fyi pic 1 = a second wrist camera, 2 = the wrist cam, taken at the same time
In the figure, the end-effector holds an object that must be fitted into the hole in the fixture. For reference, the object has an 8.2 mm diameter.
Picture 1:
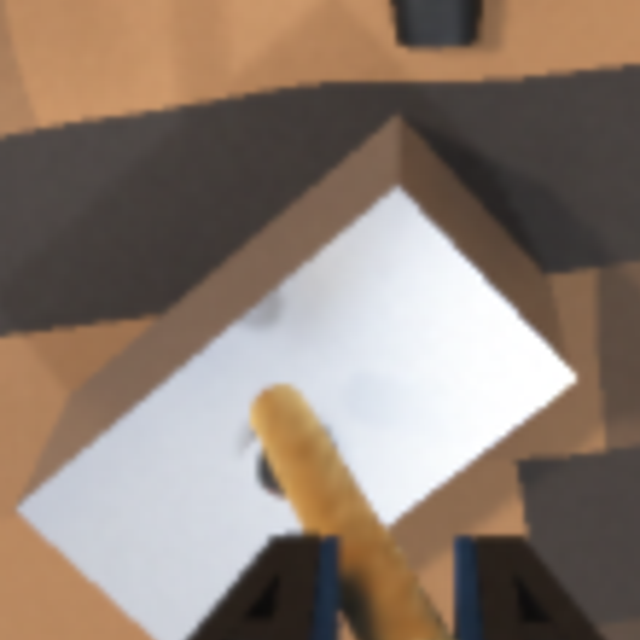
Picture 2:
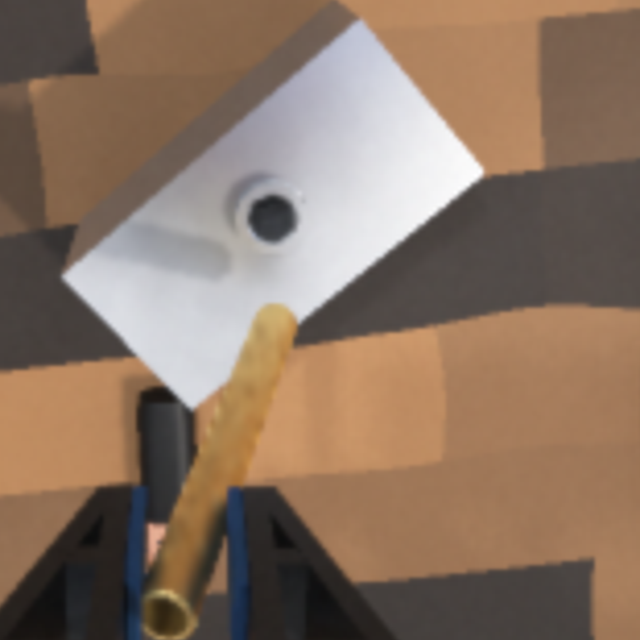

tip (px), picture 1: [279, 413]
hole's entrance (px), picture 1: [289, 468]
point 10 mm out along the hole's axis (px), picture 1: [285, 500]
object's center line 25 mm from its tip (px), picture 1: [312, 473]
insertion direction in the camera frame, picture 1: [-0.02, -0.32, 0.95]
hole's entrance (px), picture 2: [272, 219]
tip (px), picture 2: [275, 322]
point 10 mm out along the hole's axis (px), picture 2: [275, 234]
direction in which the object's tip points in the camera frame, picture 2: [0.22, -0.42, 0.88]
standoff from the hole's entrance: 14.8 mm
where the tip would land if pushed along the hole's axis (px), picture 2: [270, 295]
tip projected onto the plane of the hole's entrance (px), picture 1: [286, 370]

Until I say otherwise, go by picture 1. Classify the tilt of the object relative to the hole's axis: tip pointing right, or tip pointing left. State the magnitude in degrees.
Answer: 12.3 degrees left

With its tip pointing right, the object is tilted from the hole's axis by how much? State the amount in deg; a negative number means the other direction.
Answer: -12.3

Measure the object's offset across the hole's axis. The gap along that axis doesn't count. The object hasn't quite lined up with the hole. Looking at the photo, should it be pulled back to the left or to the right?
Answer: It should be pulled back to the right.

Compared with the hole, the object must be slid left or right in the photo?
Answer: Right

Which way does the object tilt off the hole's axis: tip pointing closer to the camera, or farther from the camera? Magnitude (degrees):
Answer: 9.2 degrees farther

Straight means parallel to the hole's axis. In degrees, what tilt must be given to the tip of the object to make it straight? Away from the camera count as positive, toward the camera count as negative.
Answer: -9.2°

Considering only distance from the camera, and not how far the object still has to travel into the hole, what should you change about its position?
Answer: Move it farther from the camera

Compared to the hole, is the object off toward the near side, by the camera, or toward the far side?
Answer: Toward the near side, 15.6 mm.

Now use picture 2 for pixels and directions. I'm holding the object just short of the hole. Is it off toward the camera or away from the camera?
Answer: It's off away from the camera.

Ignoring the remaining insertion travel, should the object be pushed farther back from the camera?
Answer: No.

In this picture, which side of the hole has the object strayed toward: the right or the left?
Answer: It has strayed toward the left.

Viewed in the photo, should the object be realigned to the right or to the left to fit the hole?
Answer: Right
